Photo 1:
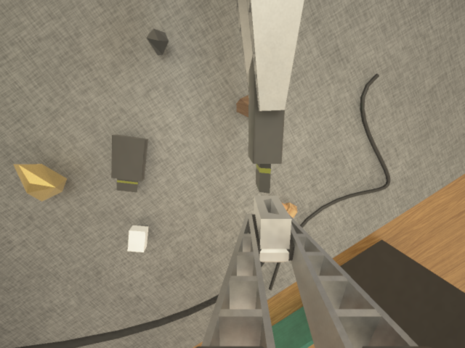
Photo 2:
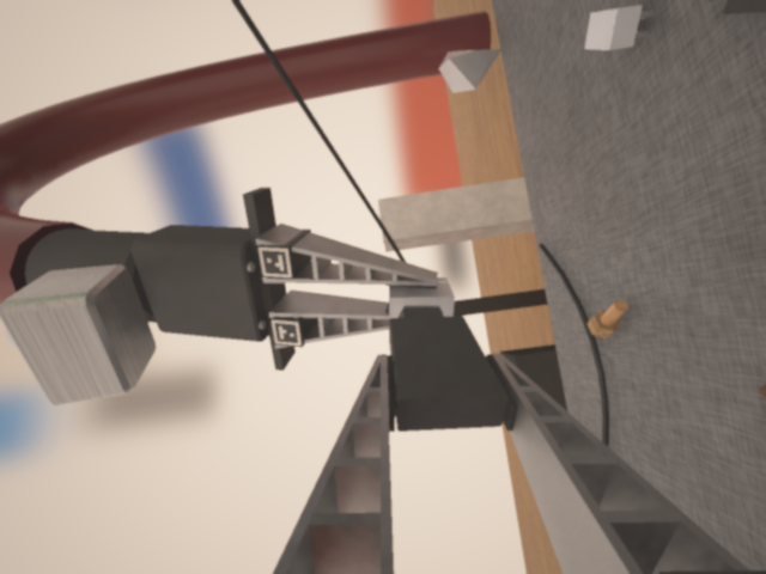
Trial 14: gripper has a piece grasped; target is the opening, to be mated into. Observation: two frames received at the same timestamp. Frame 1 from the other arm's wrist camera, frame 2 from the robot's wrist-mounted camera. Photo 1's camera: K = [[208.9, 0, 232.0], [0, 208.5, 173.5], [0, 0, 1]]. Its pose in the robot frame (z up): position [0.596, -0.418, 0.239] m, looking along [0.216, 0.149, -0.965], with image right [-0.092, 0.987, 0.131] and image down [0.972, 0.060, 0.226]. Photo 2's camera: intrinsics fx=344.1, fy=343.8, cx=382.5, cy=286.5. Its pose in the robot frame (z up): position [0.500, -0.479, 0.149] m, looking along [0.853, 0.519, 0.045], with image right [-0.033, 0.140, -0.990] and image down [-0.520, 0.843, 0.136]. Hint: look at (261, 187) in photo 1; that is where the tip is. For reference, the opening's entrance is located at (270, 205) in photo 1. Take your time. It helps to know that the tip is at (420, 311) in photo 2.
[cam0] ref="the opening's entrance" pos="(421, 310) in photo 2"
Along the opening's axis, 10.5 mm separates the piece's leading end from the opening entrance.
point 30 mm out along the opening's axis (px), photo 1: (273, 148)
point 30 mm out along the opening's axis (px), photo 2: (429, 347)
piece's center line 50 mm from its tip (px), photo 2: (444, 391)
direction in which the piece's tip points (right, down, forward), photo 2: [-0.06, -0.44, 0.90]
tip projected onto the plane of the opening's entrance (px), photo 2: (418, 300)
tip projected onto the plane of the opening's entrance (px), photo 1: (261, 207)

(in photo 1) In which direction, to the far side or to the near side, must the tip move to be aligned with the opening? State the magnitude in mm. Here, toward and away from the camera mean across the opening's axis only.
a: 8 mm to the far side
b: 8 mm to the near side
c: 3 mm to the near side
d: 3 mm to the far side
d

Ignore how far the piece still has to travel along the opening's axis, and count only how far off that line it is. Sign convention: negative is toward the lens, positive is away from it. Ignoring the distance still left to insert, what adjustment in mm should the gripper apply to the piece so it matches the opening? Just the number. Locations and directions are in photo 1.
3

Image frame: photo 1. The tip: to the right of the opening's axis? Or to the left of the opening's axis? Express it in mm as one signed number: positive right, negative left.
-5

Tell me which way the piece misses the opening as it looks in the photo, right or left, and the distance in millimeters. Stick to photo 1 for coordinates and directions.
Left, 5 millimeters

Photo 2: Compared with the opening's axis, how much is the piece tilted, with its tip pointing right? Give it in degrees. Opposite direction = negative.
-3
